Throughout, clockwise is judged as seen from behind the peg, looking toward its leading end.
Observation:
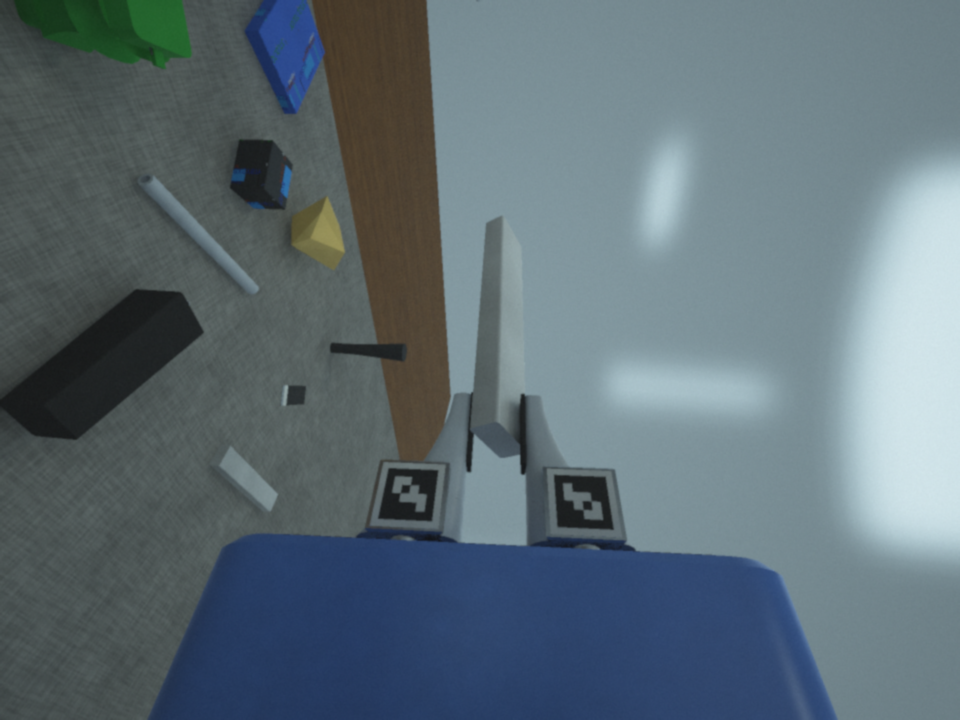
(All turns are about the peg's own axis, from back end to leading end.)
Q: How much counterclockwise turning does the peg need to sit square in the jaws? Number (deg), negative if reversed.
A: -29
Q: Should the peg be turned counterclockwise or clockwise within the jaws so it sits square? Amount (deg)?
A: Clockwise, 29°
